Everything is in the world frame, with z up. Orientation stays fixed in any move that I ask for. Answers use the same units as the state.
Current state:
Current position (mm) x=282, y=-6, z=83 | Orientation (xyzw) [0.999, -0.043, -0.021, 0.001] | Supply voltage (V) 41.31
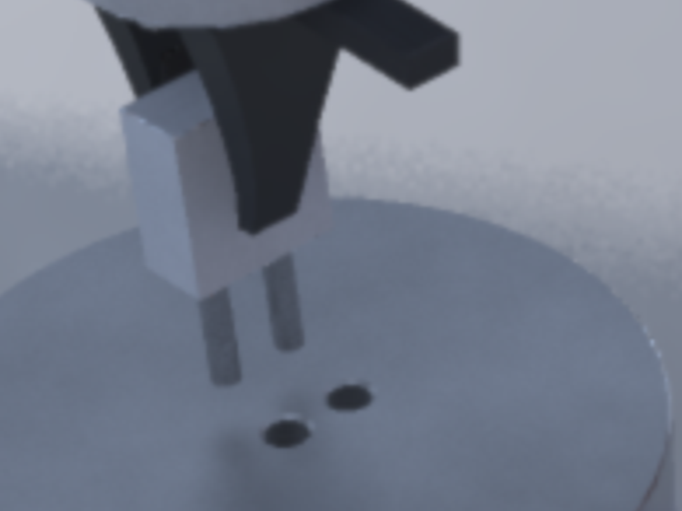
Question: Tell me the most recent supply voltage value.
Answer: 41.31 V
